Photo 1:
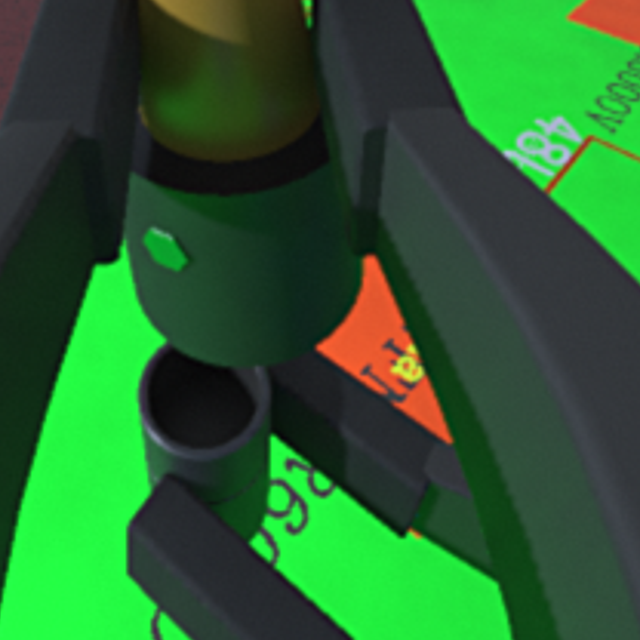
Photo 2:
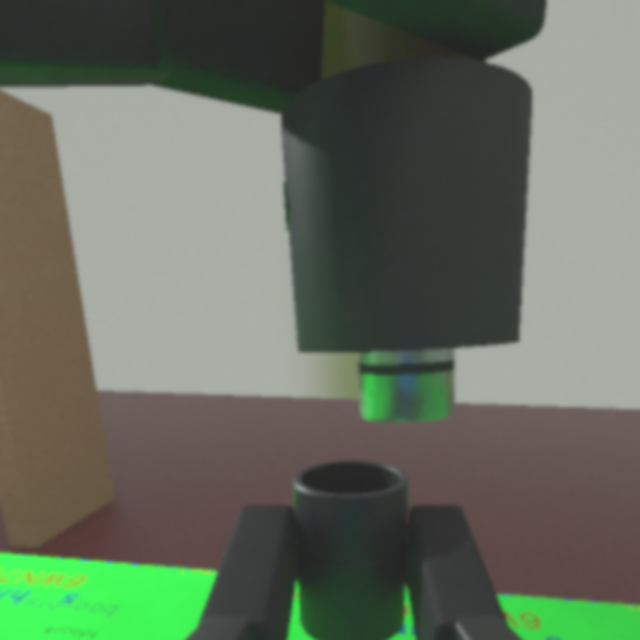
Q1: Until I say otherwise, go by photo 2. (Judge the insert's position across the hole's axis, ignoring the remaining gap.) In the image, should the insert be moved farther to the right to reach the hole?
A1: No
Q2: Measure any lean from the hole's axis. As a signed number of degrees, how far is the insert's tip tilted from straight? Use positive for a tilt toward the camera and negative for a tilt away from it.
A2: +3°
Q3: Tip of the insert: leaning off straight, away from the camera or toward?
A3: Toward
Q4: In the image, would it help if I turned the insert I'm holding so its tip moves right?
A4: No
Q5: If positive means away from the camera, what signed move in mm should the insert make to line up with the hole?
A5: +2 mm
